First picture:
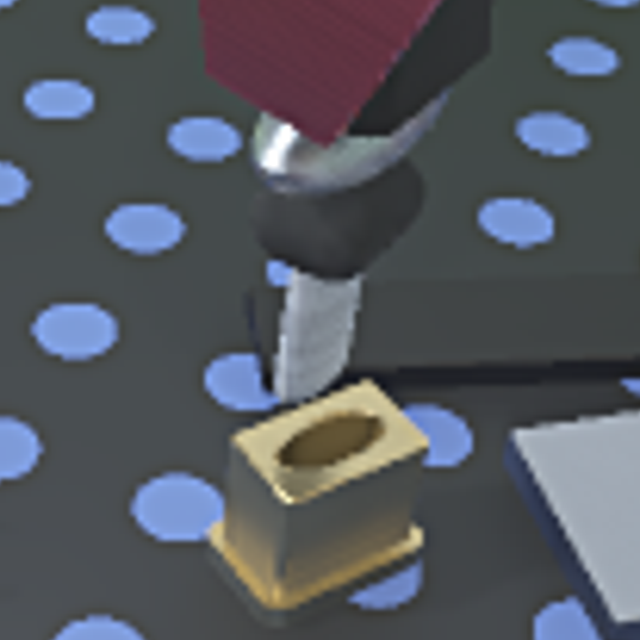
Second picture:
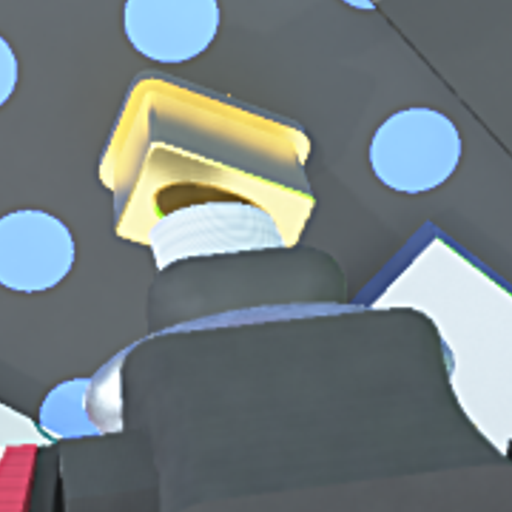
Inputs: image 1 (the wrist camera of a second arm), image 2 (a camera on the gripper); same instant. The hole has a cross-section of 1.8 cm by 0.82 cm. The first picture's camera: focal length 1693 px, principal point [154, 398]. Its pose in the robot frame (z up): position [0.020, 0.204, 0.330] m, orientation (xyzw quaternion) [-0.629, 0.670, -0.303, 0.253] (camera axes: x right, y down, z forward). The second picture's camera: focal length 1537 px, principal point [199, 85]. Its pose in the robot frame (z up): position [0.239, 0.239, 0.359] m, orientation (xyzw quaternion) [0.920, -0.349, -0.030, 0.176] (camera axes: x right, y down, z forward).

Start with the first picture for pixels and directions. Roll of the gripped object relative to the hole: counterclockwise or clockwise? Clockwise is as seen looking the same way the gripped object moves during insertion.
Counterclockwise
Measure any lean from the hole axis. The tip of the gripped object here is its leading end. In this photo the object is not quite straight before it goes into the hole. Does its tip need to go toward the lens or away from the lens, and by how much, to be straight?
Away from the lens, 4.8°
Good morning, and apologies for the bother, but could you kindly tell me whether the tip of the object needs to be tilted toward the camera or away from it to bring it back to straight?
Away
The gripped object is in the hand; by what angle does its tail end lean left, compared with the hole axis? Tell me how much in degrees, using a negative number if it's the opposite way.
-1.1
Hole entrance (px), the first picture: [331, 438]
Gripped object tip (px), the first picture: [310, 372]
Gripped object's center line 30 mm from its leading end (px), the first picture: [341, 188]
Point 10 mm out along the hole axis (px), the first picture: [339, 387]
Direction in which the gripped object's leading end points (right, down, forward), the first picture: [-0.07, 0.77, 0.63]
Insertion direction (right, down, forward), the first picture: [-0.04, 0.72, 0.69]
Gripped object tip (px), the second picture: [211, 226]
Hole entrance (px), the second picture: [215, 217]
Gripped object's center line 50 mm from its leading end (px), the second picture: [287, 422]
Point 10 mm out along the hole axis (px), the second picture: [220, 248]
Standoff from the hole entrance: 11.7 mm
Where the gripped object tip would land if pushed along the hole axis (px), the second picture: [204, 191]
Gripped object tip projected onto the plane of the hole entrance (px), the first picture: [302, 431]
